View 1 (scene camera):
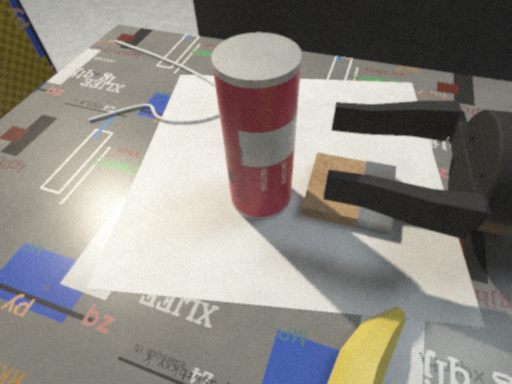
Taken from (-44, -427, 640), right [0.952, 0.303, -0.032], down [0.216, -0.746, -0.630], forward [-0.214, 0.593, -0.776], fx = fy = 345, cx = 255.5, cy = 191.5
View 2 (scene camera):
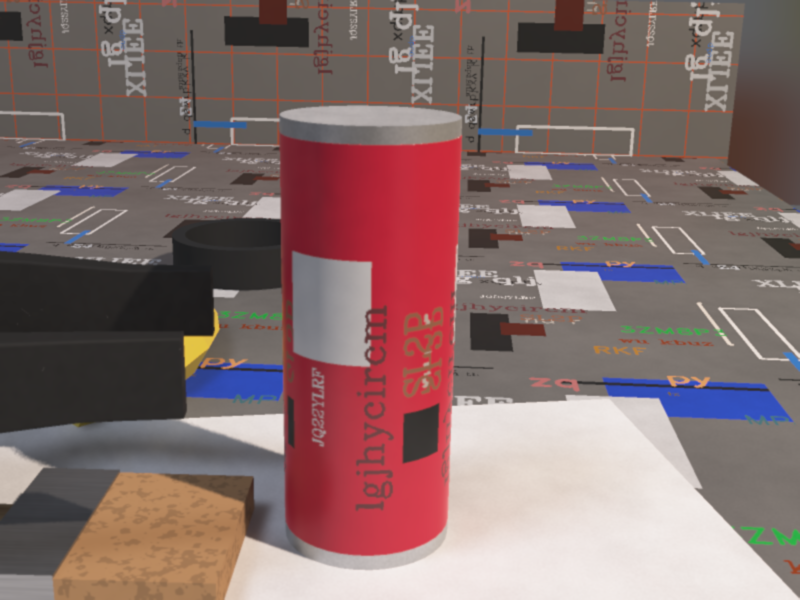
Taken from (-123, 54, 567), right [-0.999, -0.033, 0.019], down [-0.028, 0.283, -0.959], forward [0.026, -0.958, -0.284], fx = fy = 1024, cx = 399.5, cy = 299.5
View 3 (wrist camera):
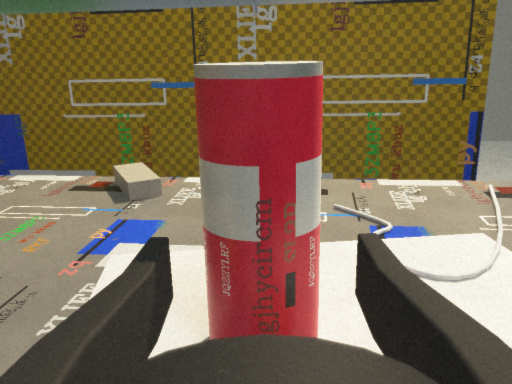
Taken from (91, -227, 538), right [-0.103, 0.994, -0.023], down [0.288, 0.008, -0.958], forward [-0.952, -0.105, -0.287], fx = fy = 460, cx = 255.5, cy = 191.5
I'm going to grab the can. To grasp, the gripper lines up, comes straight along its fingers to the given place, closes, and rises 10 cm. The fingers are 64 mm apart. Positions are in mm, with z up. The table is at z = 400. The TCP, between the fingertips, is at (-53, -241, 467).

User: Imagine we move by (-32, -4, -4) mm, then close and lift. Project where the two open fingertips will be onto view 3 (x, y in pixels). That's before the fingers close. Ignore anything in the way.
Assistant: (184, 242) and (338, 239)

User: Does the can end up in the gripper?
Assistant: No.

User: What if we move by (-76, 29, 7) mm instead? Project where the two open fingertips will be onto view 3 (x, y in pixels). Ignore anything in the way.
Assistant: (271, 188) and (401, 186)

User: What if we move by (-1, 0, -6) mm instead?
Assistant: (172, 282) and (355, 278)

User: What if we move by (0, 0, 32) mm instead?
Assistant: (163, 179) and (360, 175)

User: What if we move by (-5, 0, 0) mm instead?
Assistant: (175, 261) and (354, 258)

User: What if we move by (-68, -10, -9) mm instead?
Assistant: (191, 223) and (321, 220)

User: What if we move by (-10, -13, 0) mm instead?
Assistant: (145, 254) and (318, 251)

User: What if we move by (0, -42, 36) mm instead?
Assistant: (39, 167) and (231, 163)
